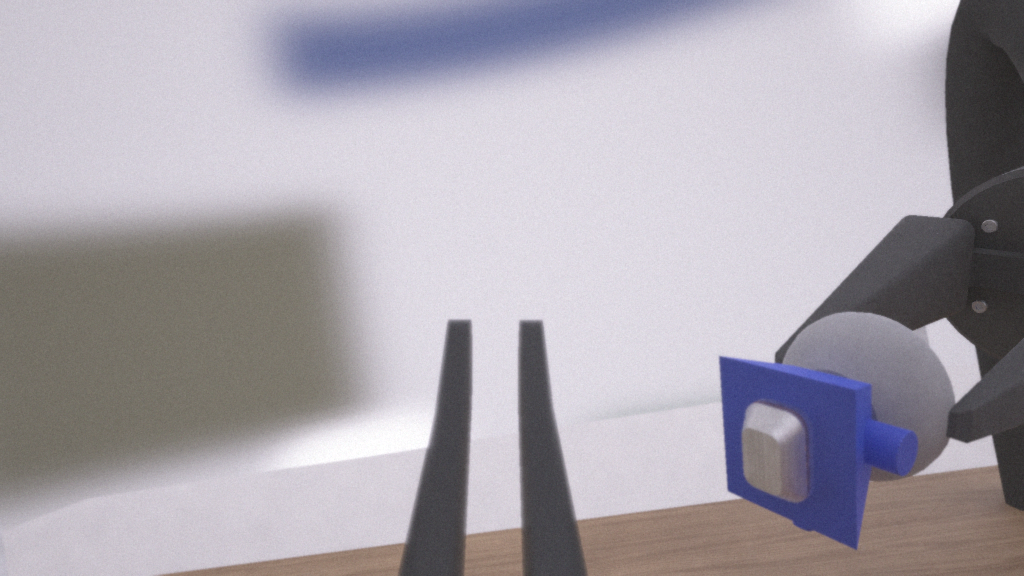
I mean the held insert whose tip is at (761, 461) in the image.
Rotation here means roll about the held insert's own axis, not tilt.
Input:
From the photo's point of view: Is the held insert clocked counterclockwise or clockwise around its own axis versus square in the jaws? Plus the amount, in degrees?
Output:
4° counterclockwise
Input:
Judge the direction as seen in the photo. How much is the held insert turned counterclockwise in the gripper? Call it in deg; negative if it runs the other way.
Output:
4
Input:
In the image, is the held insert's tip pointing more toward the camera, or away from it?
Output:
toward
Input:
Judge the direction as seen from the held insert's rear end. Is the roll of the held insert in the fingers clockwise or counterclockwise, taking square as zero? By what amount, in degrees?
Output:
4° clockwise
